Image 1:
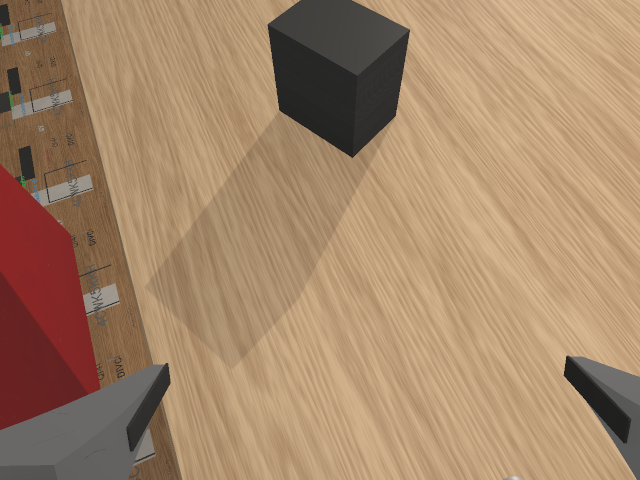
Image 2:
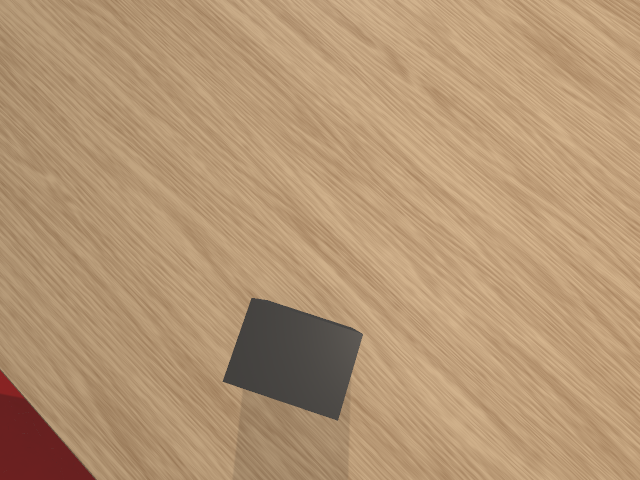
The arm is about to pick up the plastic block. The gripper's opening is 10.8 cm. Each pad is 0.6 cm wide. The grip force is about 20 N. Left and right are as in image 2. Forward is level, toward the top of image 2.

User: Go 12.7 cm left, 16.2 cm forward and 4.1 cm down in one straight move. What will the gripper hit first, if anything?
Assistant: Nothing
